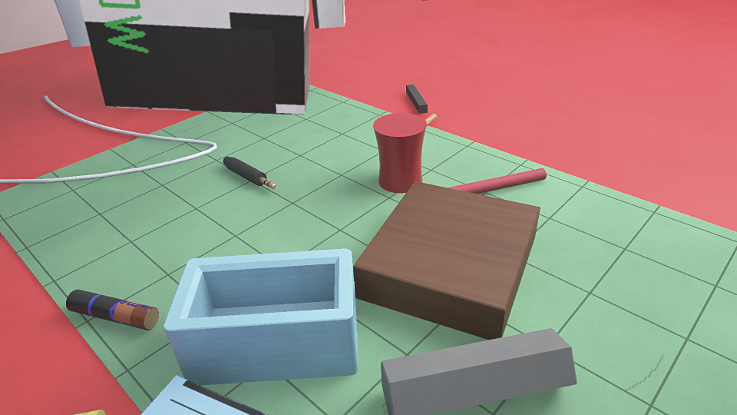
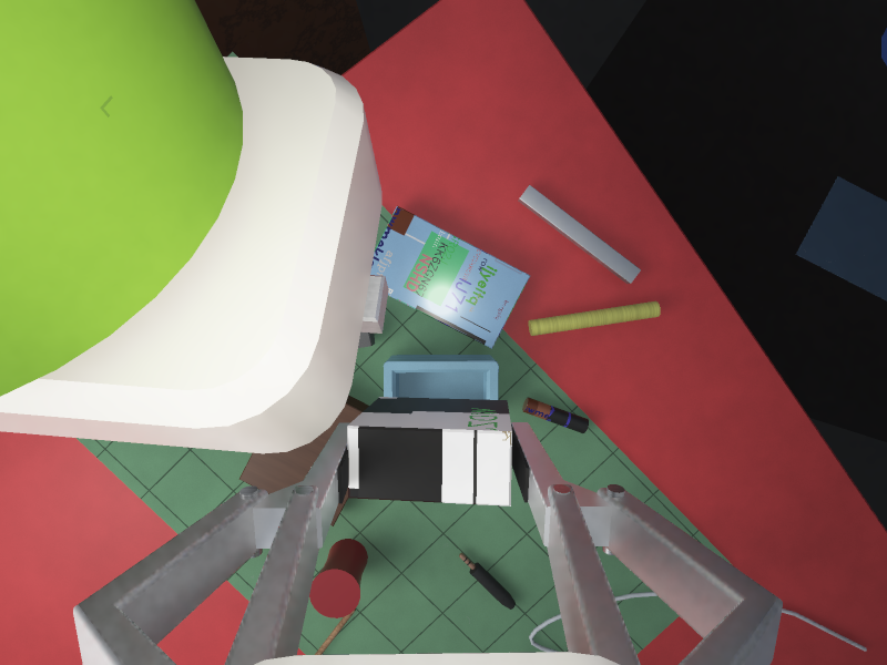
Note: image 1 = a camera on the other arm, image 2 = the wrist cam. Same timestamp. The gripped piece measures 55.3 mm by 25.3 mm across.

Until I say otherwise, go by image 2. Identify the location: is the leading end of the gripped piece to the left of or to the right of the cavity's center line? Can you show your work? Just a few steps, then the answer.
Leading end at [442, 426], cavity at [441, 394]
Gap along the axis ≈ 81.8 mm
Pushed straight in, it lands at [442, 390]
Its miss has a component of 1.2 px right
Scale that way ≈ 1.63 px/mm
Offset = 1.2 / 1.63 = 0.7 mm
Final answer: right

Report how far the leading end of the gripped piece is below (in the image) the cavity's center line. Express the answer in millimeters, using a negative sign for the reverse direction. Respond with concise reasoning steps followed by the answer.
Leading end at [442, 426], cavity at [441, 394]
Gap along the axis ≈ 81.8 mm
Pushed straight in, it lands at [442, 390]
Its miss has a component of 4.0 px toward the top of the picture
Scale that way ≈ 1.61 px/mm
Offset = 4.0 / 1.61 = 2.5 mm
Final answer: -2.5

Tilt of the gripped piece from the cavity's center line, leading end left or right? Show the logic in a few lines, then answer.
Leading end at [442, 426]
30 mm back along its center line: [434, 449]
If it were straight, that would be at [442, 449]
The difference has a component of 8.6 px left
At about 2.71 px/mm, that's 8.6 / 2.71 = 3.2 mm
Its back end leans asin(3.2 / 30) = 6° that way, so its leading end points right
Final answer: right

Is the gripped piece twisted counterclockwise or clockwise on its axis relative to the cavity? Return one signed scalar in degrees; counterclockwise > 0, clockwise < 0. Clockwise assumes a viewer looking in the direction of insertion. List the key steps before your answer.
Across its leading end, its midline runs from [381, 424] to [504, 428]
Matched to the cavity, that would run from [381, 425] to [504, 428]
So it's rolled about 0°
Final answer: 0
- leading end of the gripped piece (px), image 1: [216, 95]
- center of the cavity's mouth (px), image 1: [264, 285]
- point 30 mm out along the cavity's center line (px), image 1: [250, 226]
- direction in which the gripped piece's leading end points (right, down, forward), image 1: [-0.06, 0.82, 0.57]
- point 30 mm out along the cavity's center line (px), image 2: [441, 405]
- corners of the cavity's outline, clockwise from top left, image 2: [395, 373], [486, 372], [486, 414], [395, 415]
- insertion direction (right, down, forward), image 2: [0.00, -0.07, 1.00]
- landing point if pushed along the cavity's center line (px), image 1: [261, 290]

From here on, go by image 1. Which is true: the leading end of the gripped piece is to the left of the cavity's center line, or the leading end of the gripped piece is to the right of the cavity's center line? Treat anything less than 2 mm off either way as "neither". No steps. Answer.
neither
